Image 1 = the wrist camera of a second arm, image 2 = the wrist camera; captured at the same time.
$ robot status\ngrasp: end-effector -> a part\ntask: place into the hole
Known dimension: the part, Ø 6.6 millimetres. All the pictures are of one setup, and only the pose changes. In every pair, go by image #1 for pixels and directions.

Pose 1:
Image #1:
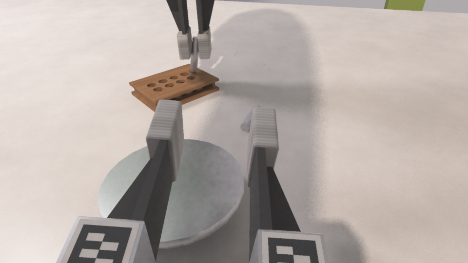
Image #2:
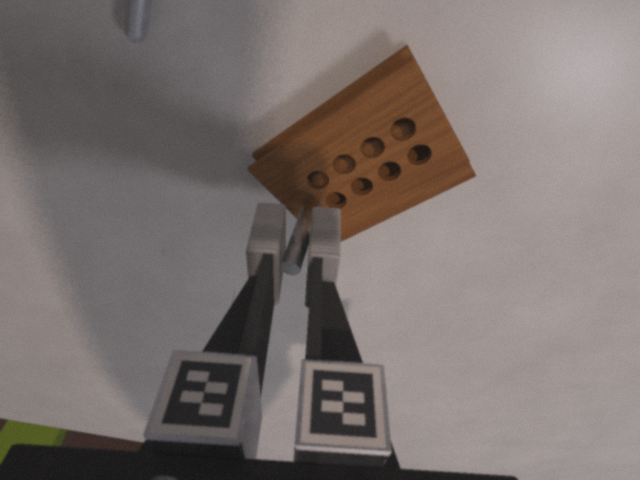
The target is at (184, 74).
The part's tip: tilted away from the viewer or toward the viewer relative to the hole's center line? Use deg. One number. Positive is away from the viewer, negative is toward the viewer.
-1

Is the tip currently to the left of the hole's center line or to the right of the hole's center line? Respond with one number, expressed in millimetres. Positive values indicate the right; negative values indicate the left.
8.1
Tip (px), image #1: (193, 73)

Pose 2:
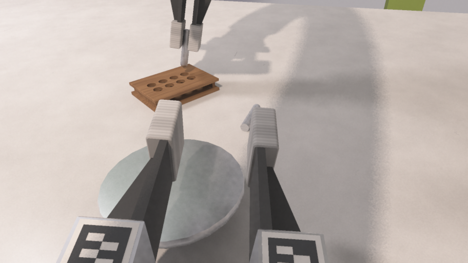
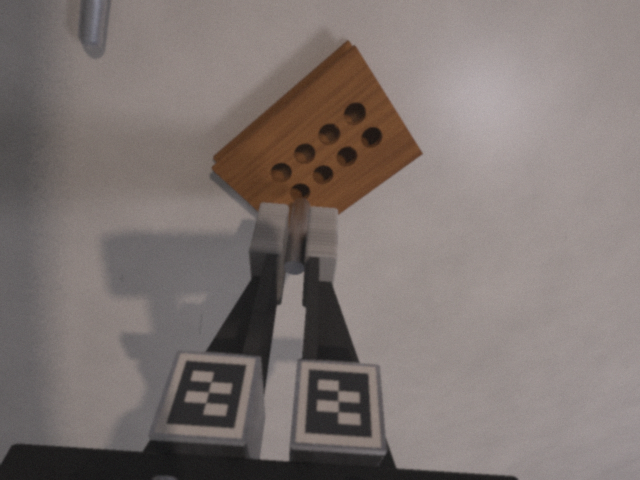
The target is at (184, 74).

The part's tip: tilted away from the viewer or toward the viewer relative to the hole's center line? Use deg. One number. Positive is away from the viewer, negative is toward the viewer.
-6

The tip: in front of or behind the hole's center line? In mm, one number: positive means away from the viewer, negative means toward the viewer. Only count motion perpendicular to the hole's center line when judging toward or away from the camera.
-0.1

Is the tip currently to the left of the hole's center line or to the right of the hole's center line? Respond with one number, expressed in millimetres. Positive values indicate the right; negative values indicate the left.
0.1
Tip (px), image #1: (183, 67)

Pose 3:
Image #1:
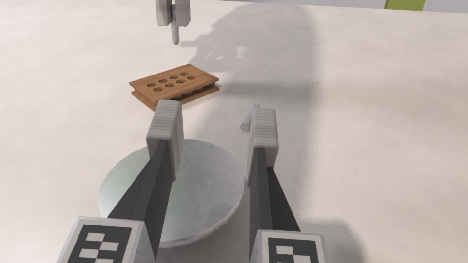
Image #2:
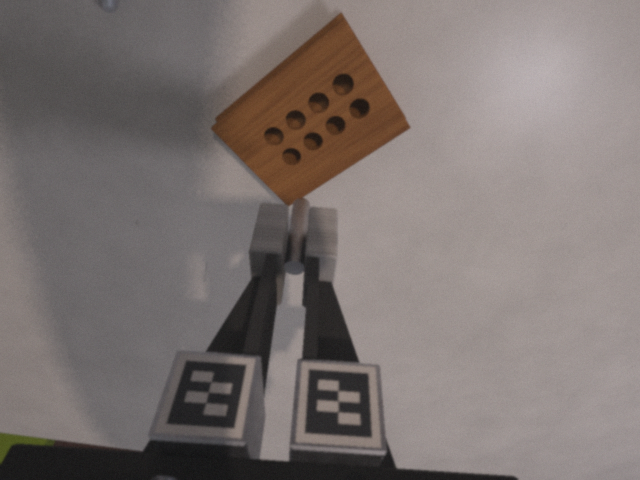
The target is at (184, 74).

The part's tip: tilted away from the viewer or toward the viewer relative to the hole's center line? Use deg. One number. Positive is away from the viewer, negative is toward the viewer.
-3

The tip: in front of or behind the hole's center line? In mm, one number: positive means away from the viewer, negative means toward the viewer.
4.9

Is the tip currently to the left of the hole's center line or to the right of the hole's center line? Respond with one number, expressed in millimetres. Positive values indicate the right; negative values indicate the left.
-4.0
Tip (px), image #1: (176, 44)
